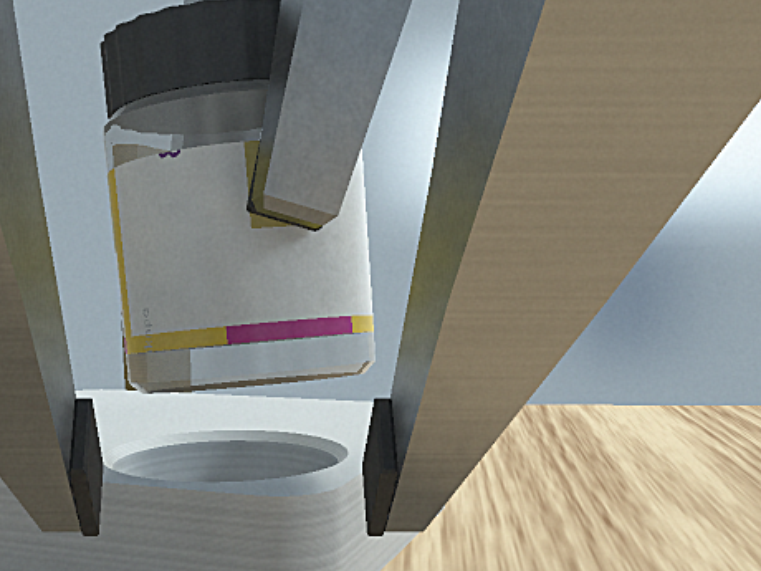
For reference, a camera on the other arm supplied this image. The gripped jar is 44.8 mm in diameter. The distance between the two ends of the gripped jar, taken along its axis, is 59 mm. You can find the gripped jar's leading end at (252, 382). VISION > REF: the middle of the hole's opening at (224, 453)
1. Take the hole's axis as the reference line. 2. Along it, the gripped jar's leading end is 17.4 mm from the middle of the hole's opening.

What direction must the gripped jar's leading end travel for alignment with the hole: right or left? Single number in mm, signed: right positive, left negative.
-5.7

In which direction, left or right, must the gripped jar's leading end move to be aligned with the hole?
left

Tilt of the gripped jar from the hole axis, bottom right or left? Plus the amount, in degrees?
right, 4 degrees

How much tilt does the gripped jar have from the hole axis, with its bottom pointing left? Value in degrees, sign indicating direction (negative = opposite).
-4

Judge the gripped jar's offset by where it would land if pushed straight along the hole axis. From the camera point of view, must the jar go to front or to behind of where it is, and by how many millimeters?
To behind, 20.8 mm

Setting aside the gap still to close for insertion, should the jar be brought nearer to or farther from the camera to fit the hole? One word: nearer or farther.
farther

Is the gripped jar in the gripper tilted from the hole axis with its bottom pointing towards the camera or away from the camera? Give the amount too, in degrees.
towards, 7 degrees

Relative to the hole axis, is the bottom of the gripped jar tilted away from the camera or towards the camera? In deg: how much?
towards, 7 degrees
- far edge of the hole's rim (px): (225, 431)
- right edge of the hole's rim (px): (337, 450)
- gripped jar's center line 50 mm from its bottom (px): (228, 94)
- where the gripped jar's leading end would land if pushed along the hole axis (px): (254, 475)
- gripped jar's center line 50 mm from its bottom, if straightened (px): (247, 87)
